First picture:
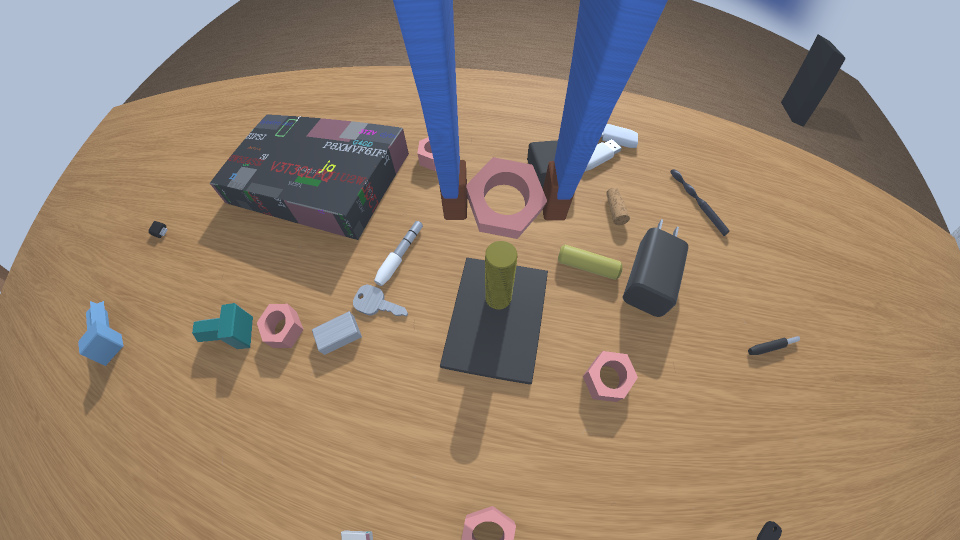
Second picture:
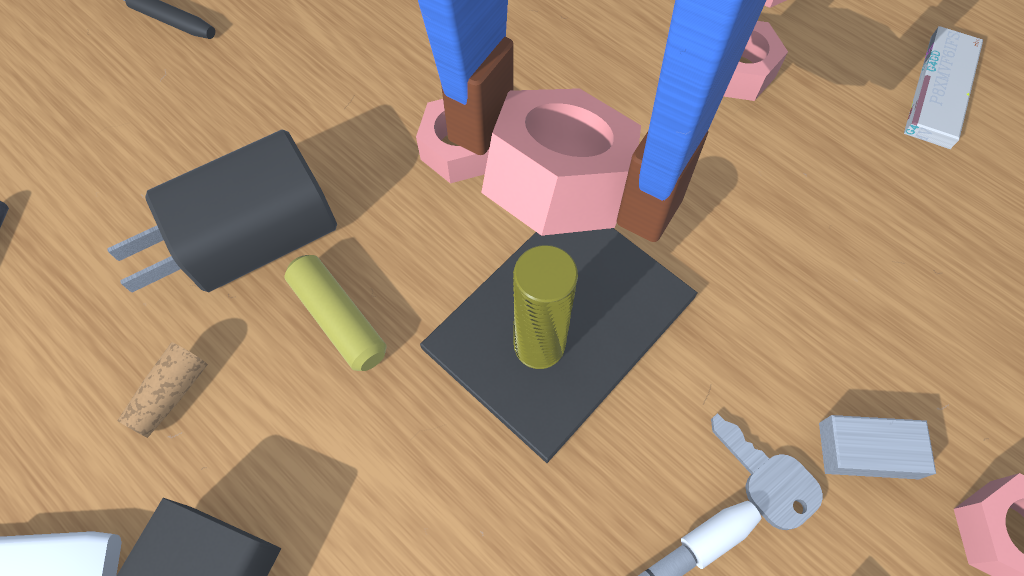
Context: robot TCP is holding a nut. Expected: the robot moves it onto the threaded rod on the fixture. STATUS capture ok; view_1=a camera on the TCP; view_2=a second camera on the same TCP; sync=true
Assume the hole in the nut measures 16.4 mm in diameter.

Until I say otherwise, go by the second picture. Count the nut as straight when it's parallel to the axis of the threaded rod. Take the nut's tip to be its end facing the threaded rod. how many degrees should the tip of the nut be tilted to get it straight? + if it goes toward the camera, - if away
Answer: -19.9°
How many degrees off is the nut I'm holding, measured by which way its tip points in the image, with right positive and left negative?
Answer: -8.2°
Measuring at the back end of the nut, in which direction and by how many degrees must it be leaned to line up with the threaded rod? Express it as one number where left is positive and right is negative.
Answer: +8.2°
